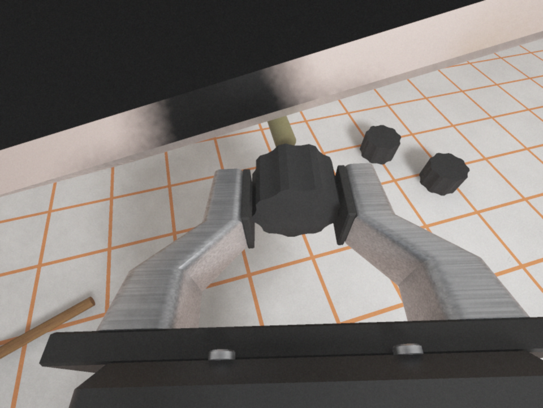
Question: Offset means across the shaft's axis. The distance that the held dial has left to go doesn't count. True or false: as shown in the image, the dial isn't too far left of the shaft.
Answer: False
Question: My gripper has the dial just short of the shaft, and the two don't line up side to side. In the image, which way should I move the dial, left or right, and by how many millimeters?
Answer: Right, 1.3 mm
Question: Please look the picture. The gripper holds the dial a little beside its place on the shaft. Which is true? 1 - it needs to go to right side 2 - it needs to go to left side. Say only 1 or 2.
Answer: 1
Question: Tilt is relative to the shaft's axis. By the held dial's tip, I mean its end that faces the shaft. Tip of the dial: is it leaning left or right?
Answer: Right.
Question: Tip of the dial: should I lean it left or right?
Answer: Left.
